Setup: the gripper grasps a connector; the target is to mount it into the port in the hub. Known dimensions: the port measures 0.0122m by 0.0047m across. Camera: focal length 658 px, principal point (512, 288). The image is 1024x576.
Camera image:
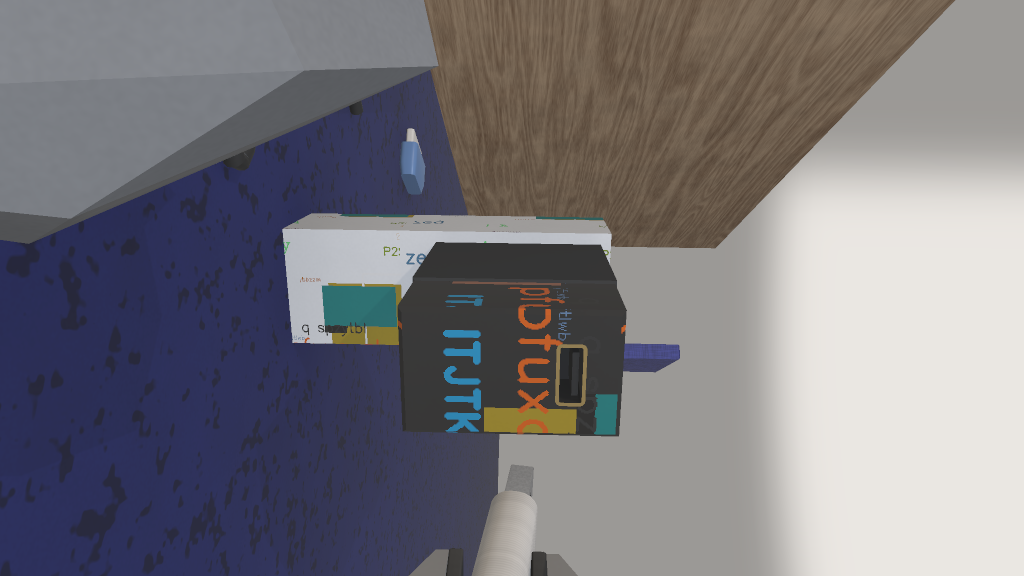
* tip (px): (521, 491)
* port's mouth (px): (571, 375)
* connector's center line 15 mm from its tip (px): (511, 541)
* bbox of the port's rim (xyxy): [558, 347, 583, 403]
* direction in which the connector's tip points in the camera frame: [0.13, -0.28, 0.95]
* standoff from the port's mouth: 12 mm
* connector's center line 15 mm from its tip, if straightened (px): (519, 541)
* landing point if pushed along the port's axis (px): (522, 459)

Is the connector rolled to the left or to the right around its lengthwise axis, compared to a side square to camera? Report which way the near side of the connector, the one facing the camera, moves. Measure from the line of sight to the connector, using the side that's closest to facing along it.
left

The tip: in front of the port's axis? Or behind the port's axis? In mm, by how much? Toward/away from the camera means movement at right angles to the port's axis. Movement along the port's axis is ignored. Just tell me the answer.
19 mm behind

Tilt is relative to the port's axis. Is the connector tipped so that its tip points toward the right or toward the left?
Its tip points toward the right.

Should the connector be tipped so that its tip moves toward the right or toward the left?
Its tip should move toward the left.
